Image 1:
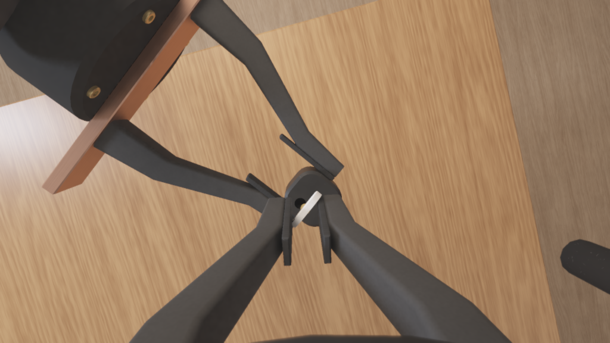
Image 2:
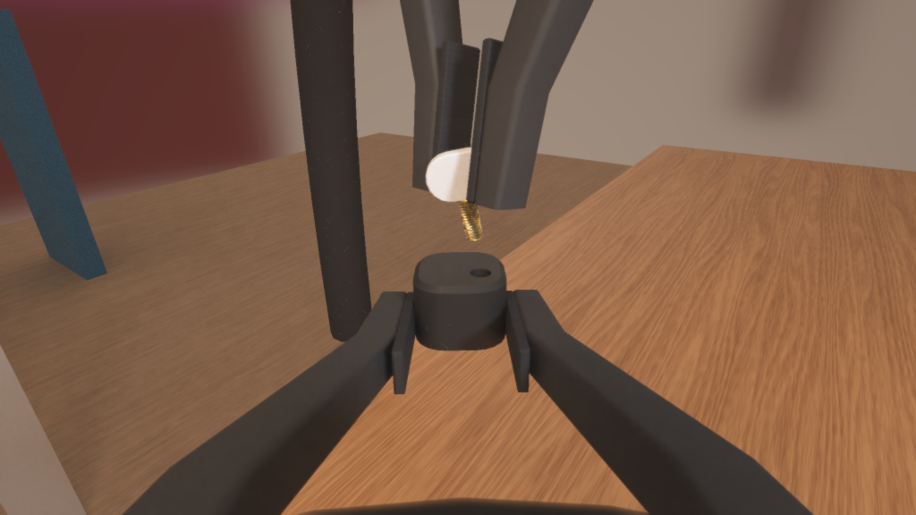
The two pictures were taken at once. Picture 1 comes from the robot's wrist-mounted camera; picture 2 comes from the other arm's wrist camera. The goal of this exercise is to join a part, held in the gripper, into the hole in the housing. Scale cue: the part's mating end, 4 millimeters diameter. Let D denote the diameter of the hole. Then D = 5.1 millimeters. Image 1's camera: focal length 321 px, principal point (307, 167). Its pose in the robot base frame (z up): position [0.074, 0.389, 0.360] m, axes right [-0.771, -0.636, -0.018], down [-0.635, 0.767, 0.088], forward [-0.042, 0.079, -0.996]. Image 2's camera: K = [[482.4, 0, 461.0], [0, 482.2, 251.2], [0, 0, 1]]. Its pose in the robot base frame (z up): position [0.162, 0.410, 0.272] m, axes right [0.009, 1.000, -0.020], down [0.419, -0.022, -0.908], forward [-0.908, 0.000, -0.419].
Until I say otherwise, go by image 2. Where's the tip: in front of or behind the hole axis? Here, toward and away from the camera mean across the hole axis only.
Behind

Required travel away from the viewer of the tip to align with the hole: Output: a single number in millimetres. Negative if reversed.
-1.5

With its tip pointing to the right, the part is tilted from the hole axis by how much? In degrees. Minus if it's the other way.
10

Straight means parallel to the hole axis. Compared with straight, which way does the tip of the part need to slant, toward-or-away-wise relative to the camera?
Toward the camera

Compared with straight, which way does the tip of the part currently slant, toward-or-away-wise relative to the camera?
Away from the camera
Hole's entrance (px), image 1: (300, 203)
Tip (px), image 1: (305, 208)
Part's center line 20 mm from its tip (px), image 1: (306, 209)
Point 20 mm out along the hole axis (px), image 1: (300, 216)
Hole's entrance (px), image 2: (480, 272)
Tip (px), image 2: (474, 237)
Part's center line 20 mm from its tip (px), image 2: (457, 156)
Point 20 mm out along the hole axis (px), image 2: (480, 190)
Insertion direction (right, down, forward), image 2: [0.01, 0.93, 0.36]
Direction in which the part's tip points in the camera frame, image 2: [0.19, 0.85, 0.49]
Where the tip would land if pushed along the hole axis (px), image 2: (474, 270)
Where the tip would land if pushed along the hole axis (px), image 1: (304, 203)

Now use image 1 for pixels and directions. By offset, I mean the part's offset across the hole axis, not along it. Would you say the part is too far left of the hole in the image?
No

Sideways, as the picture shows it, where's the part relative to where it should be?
Too far right
